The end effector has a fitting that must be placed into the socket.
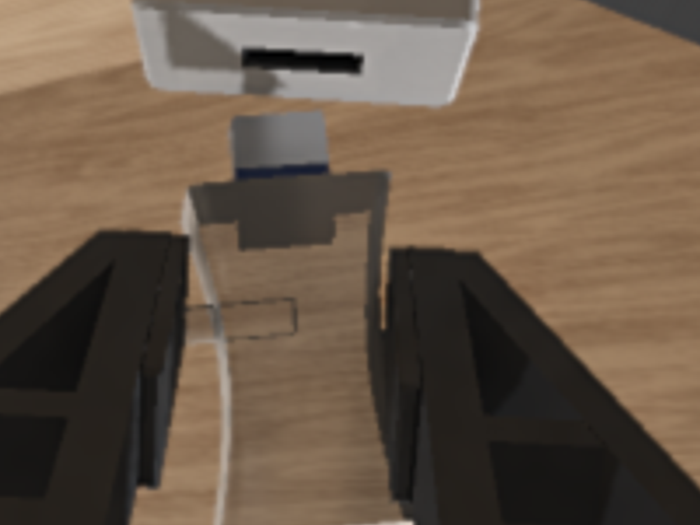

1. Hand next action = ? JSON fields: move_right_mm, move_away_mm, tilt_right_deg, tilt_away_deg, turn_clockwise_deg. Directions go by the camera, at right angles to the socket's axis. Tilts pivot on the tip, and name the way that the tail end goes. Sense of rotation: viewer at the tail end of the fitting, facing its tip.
{"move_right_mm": 1.5, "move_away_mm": -11.4, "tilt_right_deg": -9, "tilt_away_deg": 0, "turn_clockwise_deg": -5}
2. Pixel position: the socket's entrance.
(302, 61)
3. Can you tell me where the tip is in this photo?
(275, 119)
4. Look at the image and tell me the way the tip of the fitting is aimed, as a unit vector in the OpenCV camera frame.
[-0.10, -0.98, 0.19]
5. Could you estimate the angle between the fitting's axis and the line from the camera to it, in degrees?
75 degrees
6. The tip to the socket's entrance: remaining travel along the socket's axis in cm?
0.06 cm
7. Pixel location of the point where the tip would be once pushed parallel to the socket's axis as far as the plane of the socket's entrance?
(275, 110)
